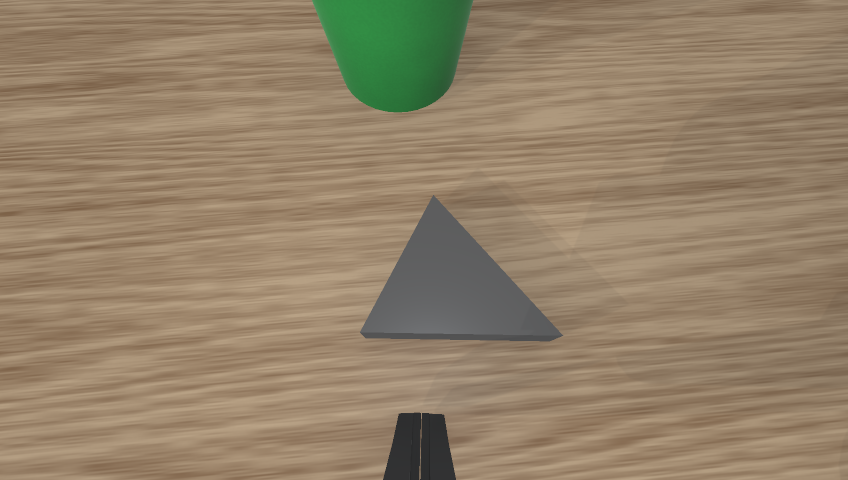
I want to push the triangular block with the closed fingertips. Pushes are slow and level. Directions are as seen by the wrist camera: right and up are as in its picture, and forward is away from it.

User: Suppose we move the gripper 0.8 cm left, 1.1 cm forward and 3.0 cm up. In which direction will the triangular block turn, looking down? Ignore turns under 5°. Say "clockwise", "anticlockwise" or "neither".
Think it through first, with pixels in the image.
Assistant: The push goes from [421, 420] to [393, 305].
In the image, it goes mostly up.
The center of mass is at [449, 288].
The push's line passes left of the center of mass.
Pushing up, left of the center of mass, turns it clockwise.
Answer: clockwise
